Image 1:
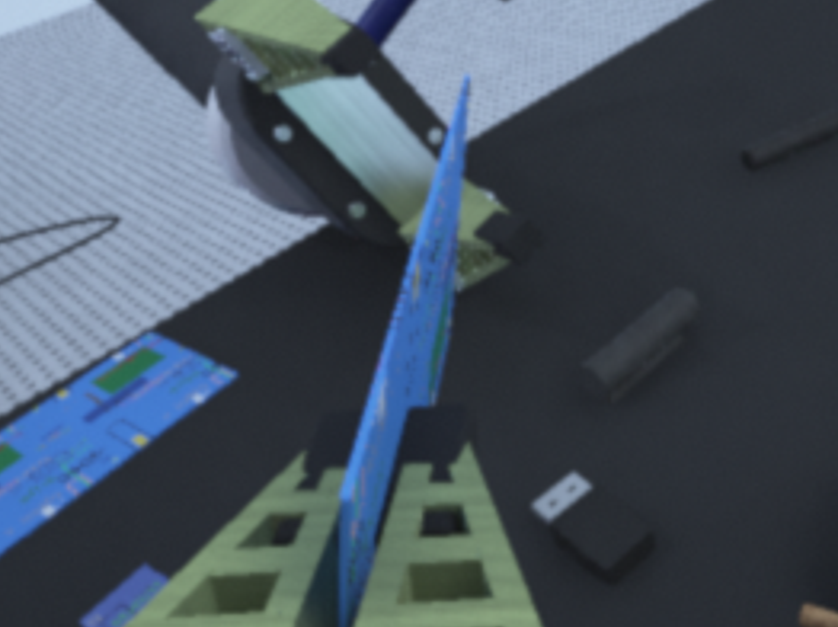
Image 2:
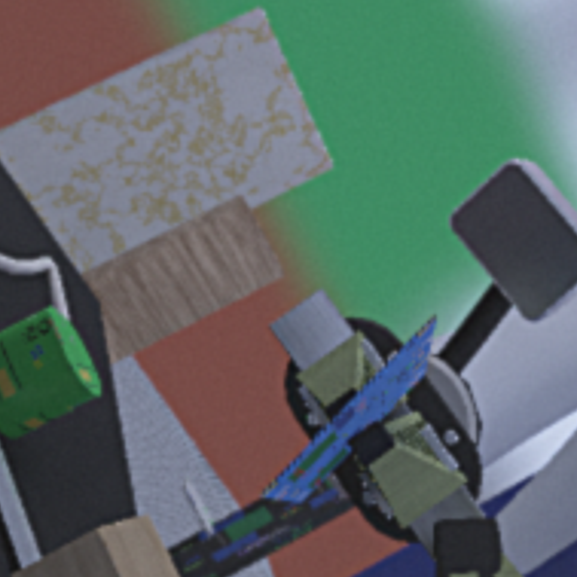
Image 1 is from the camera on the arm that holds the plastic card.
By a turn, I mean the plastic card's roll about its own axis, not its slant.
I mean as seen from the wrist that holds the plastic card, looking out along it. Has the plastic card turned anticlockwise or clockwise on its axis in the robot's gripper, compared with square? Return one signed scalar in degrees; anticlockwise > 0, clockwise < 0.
-11
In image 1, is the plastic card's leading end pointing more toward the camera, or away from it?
away
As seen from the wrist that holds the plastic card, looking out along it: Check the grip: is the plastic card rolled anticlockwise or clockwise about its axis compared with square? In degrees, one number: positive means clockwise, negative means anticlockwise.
11
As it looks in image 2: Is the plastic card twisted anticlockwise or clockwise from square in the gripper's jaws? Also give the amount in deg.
11° anticlockwise
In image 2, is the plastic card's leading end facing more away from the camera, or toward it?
toward
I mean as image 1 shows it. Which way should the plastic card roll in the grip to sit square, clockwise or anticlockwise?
anticlockwise
